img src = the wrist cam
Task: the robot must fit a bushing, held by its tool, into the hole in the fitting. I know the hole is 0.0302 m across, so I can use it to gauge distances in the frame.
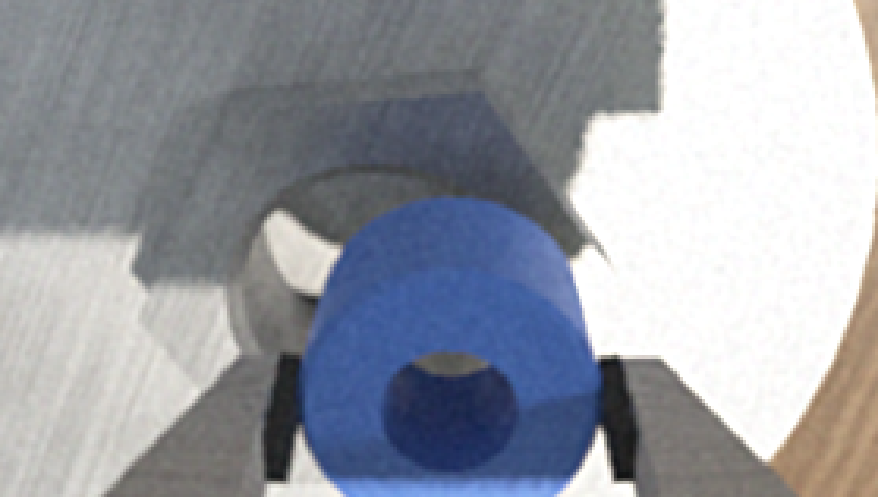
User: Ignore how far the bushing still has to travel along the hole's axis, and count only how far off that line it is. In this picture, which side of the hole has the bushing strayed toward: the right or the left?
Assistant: It has strayed toward the right.

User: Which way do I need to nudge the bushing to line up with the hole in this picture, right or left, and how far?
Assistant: Left, 8.3 mm

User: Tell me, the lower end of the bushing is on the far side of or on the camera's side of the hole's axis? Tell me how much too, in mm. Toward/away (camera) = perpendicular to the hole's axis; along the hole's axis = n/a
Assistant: Camera's side, 2.3 mm

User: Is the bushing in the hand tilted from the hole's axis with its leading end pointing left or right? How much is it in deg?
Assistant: Right, 1.8 degrees

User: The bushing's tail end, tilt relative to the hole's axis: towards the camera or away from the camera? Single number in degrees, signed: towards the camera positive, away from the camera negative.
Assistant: 2.4
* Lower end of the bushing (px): (451, 322)
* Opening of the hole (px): (374, 304)
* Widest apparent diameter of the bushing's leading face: 265 px
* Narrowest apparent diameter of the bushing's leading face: 238 px
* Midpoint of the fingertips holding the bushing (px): (450, 377)
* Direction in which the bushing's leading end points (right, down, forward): [0.01, -0.22, 0.98]
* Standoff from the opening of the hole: 8.6 mm
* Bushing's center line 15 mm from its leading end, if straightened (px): (455, 394)
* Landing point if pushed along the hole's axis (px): (449, 287)
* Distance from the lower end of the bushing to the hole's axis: 8.6 mm
